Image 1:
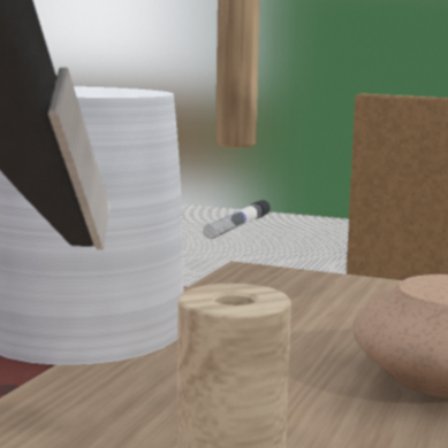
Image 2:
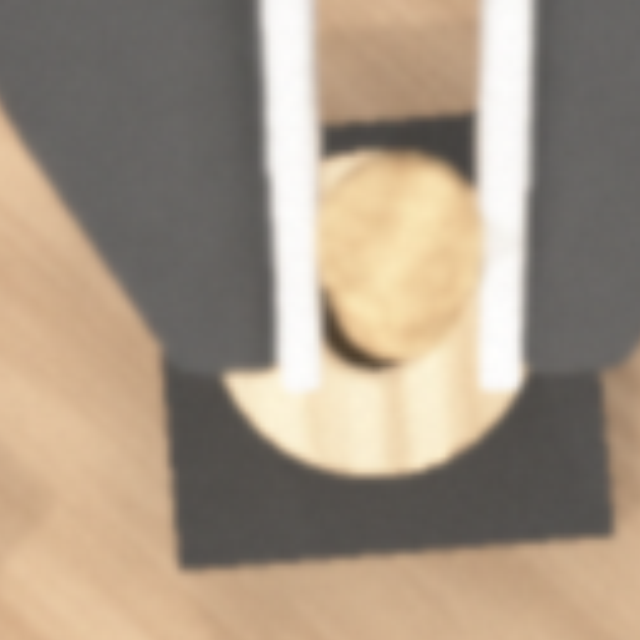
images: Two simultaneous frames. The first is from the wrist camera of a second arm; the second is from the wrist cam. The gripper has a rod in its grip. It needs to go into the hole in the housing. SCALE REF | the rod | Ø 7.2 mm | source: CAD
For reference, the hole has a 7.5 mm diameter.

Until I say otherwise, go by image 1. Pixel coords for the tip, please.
[235, 145]

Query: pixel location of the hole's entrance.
[234, 298]

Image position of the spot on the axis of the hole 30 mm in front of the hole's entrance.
[238, 134]

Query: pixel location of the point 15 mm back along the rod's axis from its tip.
[237, 59]

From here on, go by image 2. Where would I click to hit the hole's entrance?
[373, 313]

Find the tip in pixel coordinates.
[400, 296]

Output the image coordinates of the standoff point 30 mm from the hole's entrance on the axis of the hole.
[369, 291]

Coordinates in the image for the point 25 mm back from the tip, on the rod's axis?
[400, 272]

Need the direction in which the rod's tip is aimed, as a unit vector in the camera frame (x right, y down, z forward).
[0.02, 0.03, 1.00]

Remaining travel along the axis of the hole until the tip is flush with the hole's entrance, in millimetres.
28 mm

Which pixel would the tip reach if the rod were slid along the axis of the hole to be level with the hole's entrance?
[400, 315]

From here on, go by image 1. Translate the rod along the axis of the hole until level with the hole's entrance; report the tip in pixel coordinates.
[232, 295]

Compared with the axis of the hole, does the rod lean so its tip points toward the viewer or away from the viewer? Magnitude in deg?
0°

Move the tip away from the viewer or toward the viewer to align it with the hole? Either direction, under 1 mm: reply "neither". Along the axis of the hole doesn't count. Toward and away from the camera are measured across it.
Toward

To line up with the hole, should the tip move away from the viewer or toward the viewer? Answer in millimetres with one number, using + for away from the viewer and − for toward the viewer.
-2

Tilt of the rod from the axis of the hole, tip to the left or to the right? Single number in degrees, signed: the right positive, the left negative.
0

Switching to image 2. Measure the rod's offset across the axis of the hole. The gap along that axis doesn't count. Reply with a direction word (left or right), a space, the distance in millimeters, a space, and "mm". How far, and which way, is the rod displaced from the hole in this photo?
right 2 mm
